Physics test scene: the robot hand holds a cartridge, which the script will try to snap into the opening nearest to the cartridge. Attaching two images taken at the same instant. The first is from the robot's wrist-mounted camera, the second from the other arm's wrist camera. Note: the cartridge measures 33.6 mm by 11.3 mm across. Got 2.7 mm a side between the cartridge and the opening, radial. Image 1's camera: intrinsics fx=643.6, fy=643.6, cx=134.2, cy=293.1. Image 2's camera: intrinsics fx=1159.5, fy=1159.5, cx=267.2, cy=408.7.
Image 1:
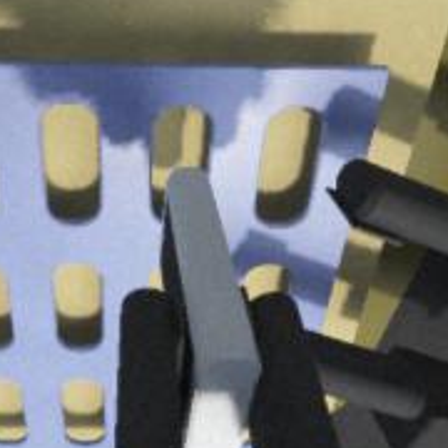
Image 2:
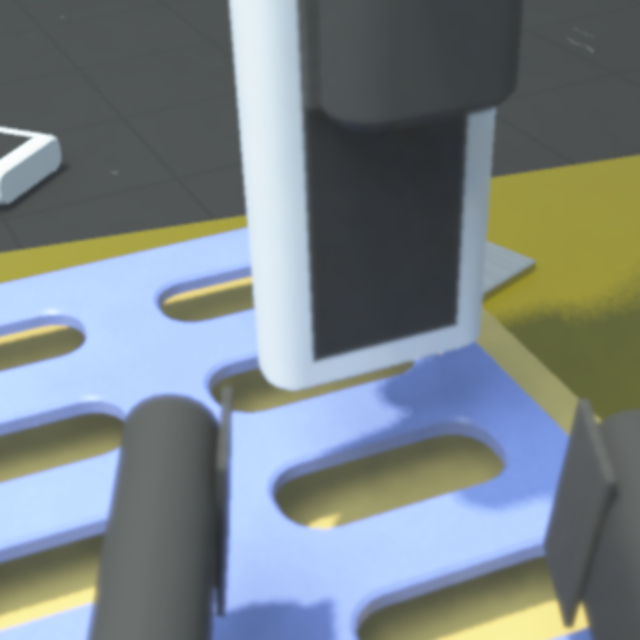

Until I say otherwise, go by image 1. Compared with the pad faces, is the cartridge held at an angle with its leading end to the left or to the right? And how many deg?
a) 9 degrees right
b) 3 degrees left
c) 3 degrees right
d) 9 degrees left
b
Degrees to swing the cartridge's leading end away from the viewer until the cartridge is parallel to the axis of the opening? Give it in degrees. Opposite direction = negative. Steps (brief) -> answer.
If it were straight, the cartridge would be seen about 32° from end-on
It's seen about 34° from end-on
Its tail end leans 34 - 32 = 2° away from the viewer, so its leading end points toward the viewer
So: +2
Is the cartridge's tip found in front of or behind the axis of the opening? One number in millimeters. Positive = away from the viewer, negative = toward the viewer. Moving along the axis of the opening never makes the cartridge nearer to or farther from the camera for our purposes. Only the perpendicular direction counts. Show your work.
Image 1: leading end at (182, 221), opening at (180, 170)
Image 2: leading end at (370, 350), opening at (390, 469)
Let g be the gap along the axis, d the offset away from image 1's camera, and s the offset to the right in image 1
s ≈ -1.2 mm
In image 1 it looks 13.5 mm out along the axis: 0.46 g + 0.89 d + 0.01 s = 13.5
In image 2 it looks 17.7 mm out along the axis: 0.77 g - 0.38 d - 0.52 s = 17.7
Solving: g = 23.6 mm, d = 3.0 mm
So: +3.0
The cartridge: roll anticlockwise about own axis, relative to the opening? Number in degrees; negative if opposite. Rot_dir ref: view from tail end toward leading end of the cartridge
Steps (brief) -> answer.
Across its leading end, its midline runs from (165, 220) to (200, 221)
Matched to the opening, that would run from (165, 221) to (200, 220)
So it's rolled about 2° clockwise
So: -2
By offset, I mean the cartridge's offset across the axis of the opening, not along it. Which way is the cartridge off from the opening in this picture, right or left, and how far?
Left, 1.2 mm
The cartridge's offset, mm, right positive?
-1.2 mm
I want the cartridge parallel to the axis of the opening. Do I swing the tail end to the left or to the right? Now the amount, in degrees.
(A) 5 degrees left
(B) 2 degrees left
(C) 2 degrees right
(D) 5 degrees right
B
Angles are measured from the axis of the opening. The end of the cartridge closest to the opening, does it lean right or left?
It leans left.
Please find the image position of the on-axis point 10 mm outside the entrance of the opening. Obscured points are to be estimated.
(182, 186)
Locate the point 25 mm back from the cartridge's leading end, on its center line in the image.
(193, 277)
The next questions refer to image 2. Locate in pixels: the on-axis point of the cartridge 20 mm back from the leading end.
(370, 233)
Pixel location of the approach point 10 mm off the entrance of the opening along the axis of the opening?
(390, 420)
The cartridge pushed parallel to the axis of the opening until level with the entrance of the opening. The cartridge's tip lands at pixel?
(371, 471)
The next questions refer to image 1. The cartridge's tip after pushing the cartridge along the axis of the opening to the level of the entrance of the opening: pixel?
(177, 179)
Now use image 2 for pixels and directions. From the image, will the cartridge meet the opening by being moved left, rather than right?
No
